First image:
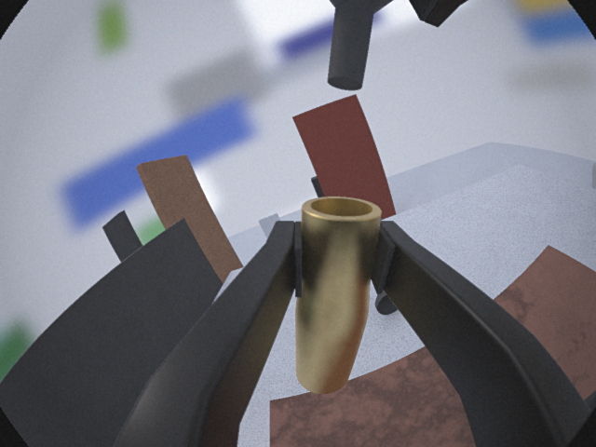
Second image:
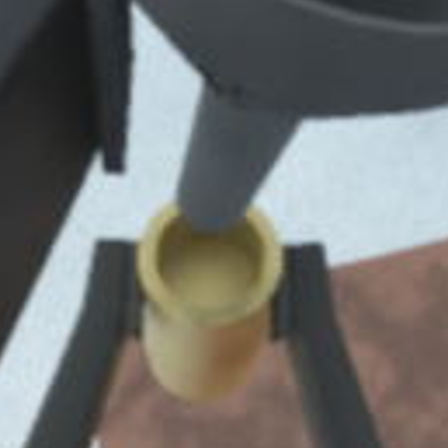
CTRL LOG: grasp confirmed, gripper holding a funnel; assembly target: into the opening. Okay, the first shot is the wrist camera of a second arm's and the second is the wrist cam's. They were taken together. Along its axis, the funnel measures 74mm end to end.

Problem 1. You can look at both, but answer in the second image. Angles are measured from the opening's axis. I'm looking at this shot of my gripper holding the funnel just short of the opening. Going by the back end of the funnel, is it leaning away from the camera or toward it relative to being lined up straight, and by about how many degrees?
Away from the camera, 6°
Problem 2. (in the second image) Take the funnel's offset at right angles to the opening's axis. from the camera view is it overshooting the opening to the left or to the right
to the left
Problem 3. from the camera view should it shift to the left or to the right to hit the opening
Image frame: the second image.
to the right
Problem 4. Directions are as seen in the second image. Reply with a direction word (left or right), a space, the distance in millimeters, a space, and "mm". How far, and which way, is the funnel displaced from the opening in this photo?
left 0.6 mm
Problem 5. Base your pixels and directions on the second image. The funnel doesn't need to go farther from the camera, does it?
Yes, it does.
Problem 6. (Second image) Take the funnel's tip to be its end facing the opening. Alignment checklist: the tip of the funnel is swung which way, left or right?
left
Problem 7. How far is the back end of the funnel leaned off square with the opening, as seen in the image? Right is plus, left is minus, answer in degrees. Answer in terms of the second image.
9°
